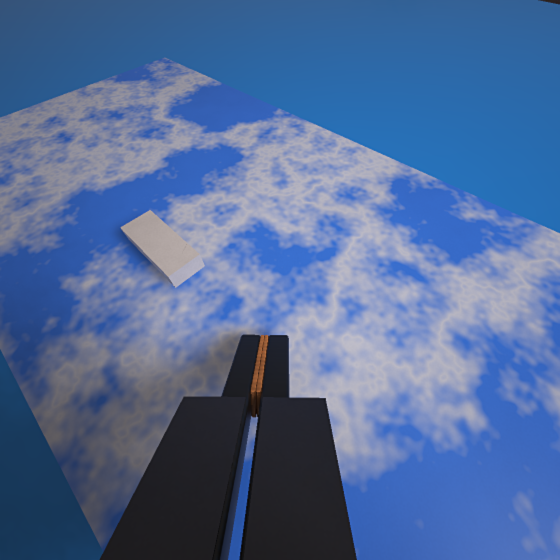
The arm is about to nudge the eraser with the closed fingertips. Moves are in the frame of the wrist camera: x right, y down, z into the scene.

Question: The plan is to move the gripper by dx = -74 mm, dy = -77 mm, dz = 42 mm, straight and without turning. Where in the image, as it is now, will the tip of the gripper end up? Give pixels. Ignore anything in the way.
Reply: (148, 202)

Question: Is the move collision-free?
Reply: No

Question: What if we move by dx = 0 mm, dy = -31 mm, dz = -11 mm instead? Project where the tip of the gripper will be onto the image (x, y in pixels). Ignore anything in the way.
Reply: (263, 277)

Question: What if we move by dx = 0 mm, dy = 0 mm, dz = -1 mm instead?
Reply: (264, 345)

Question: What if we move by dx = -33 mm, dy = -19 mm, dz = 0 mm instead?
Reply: (192, 303)
